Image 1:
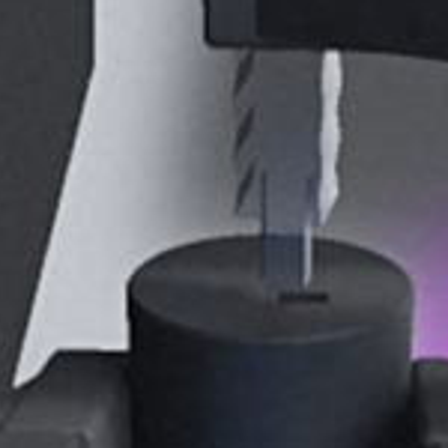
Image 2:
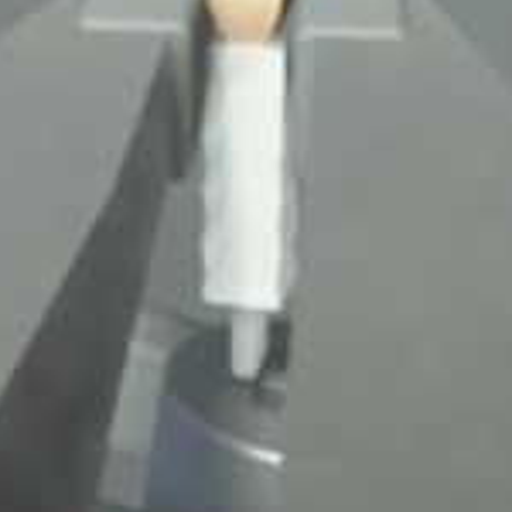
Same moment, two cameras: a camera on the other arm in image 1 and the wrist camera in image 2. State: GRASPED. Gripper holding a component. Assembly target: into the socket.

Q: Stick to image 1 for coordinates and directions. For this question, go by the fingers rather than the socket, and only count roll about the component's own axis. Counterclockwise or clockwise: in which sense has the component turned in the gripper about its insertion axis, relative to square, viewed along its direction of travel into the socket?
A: Clockwise
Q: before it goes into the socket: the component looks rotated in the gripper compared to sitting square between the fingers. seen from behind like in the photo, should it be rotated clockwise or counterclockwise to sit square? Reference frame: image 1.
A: counterclockwise
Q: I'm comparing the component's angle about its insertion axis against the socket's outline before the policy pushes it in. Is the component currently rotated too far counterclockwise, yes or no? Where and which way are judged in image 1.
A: No.
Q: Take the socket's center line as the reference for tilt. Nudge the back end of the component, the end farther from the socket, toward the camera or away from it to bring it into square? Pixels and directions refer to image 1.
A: Away from it
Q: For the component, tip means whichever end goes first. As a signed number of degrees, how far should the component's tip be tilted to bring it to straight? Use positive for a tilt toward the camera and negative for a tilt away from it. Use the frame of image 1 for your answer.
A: +8°
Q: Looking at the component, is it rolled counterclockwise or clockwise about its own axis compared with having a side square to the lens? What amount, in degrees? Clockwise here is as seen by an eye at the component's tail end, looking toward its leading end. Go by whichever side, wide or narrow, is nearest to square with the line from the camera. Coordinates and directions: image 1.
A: Hard to tell from this view: somewhere between 36 degrees clockwise and 5 degrees clockwise. A closer look or another angle would help.
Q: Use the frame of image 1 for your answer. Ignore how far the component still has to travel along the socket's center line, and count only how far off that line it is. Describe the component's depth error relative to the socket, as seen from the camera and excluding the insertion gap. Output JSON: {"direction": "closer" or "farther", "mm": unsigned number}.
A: {"direction": "closer", "mm": 2.2}
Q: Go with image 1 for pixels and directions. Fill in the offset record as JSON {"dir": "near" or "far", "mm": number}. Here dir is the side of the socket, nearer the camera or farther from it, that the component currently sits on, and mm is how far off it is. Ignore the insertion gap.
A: {"dir": "near", "mm": 2.2}
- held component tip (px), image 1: x=285, y=288
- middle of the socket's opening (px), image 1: x=302, y=297
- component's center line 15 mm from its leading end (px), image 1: x=287, y=133
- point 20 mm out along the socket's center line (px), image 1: x=305, y=81
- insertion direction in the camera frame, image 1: [-0.02, 0.88, 0.47]
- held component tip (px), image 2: x=248, y=369
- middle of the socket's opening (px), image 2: x=268, y=396
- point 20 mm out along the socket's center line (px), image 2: x=304, y=196
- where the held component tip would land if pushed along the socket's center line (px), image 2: x=245, y=385
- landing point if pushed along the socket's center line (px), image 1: x=285, y=305
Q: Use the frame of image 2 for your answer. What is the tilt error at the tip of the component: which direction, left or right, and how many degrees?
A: Right, 8°
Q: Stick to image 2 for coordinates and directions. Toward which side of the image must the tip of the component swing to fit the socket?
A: Left
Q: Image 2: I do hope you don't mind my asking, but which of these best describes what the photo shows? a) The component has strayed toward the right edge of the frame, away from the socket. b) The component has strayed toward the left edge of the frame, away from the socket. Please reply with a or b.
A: b
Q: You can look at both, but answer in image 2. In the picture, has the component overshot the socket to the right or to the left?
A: It has overshot to the left.
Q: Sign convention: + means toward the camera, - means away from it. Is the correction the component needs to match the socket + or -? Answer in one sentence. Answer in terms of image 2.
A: The correction is +.
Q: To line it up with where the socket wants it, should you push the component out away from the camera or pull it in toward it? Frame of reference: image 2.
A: Pull in
